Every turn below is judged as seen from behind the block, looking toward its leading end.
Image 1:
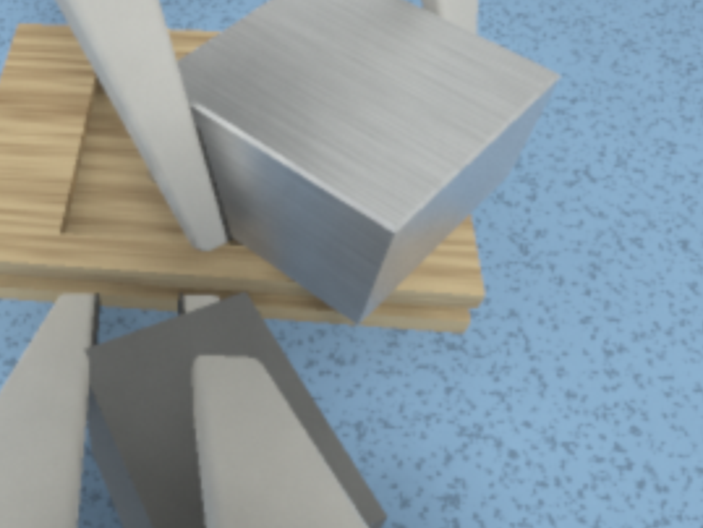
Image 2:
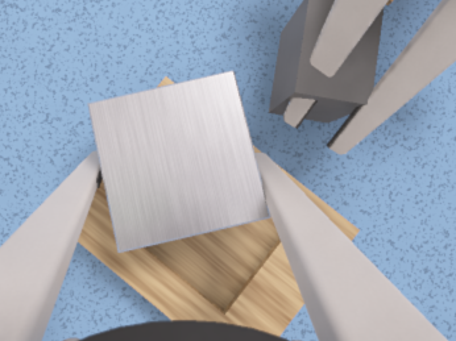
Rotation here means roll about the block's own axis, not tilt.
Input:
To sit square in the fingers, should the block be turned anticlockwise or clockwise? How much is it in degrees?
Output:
13° clockwise
